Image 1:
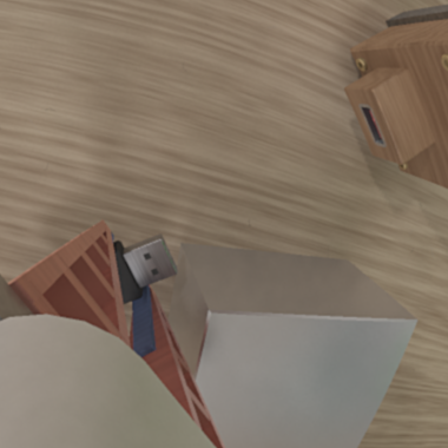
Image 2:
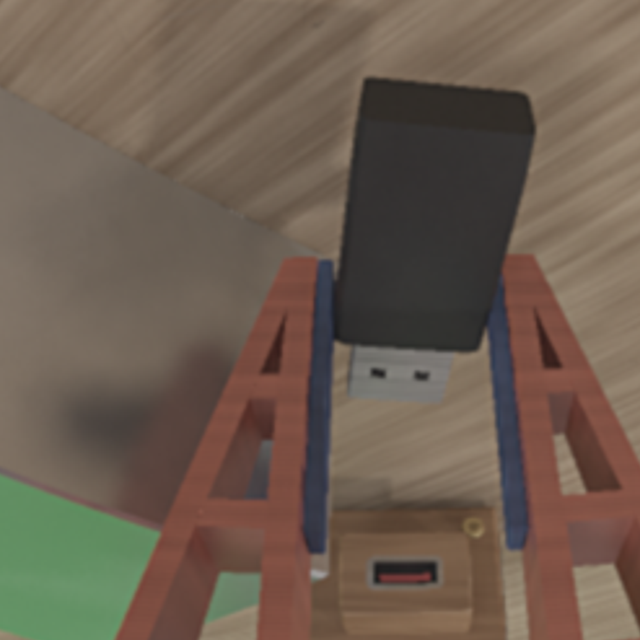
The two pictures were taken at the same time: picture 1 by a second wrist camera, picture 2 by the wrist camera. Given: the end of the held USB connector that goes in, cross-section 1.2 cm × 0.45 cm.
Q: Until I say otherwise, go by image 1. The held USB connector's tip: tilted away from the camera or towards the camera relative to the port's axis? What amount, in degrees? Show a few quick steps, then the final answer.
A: If it were straight, the held USB connector would be seen about 95° from end-on
It's seen about 99° from end-on
Its tail end leans 99 - 95 = 4° away from the camera, so its tip points towards the camera
Answer: 4 degrees towards

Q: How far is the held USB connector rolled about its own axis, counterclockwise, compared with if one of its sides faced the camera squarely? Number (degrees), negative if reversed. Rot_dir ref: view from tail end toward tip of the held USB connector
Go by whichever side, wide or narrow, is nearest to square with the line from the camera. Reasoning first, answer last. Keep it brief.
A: Across its tip, its midline runs from (161, 235) to (177, 270)
Square to the camera, that would run from (161, 234) to (177, 273)
So it's rolled about 23° clockwise
Answer: -23

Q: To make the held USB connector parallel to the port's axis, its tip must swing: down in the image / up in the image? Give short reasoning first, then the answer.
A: Tip at (169, 253)
10 mm back along its center line: (137, 266)
If it were straight, that would be at (140, 271)
The difference has a component of 6.1 px up in the image
At about 3.44 px/mm, that's 6.1 / 3.44 = 1.8 mm
Its tail end leans asin(1.8 / 10) = 10° that way, so its tip points down in the image
Answer: Up
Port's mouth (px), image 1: (372, 125)
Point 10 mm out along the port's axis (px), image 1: (348, 140)
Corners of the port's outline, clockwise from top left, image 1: (360, 106), (369, 107), (384, 144), (375, 142)
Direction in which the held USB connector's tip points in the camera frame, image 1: [0.90, -0.36, -0.24]
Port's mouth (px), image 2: (405, 572)
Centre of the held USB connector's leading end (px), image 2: (394, 388)
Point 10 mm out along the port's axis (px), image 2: (404, 555)
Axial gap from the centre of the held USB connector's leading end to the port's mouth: 73.6 mm
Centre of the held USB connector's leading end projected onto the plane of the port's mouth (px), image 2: (405, 576)
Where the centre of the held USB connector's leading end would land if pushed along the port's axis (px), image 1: (374, 125)
